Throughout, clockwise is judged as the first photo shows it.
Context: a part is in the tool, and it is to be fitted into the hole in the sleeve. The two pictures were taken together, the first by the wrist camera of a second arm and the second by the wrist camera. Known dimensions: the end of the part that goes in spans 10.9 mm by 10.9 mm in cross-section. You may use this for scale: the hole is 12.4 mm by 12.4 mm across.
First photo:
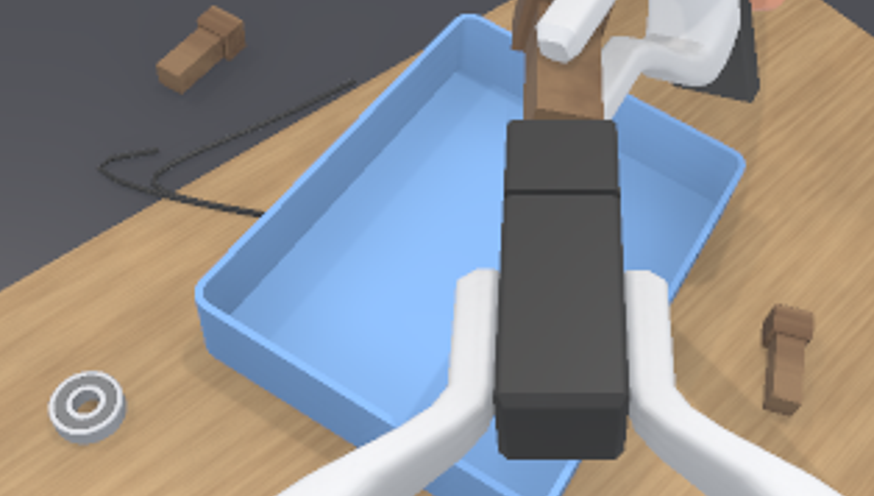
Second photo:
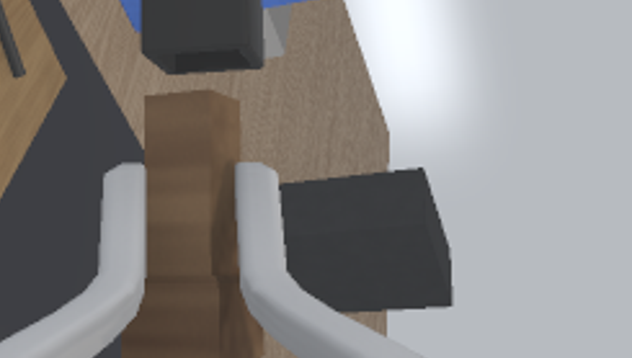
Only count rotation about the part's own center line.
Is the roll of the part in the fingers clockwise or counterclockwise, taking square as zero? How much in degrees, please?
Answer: Clockwise, 27.1°
